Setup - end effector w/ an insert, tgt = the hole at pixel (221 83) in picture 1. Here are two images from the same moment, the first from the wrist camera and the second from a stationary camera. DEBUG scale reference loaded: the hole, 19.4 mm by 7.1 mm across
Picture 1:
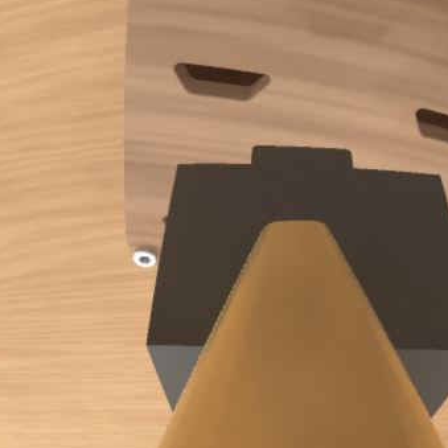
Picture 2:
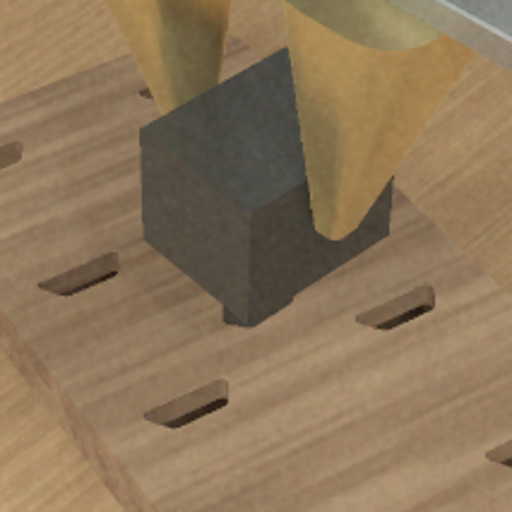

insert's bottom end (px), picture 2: [263, 308]
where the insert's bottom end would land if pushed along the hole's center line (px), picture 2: [263, 377]
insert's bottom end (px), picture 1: [301, 157]

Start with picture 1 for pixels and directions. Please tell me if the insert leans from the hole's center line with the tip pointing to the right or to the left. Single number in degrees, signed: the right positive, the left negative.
0

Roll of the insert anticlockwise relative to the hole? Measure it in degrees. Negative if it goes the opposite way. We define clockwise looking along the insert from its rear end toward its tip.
+9

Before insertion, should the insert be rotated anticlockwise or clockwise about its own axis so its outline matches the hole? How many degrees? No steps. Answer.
9° clockwise
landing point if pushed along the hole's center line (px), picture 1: [298, 100]
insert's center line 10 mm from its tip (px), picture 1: [302, 195]
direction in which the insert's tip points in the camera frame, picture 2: [0.02, 0.71, 0.71]
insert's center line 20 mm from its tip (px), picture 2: [265, 235]
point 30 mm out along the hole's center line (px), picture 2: [188, 297]
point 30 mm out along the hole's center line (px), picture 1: [205, 178]
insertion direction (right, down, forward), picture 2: [0.04, 0.72, 0.69]

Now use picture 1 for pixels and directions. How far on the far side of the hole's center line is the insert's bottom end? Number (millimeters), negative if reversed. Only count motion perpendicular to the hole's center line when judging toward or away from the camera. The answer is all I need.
+3.2

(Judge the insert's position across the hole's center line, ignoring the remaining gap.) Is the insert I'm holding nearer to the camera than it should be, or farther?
It's farther than it should be.
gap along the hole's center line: 19.3 mm
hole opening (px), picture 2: [192, 405]
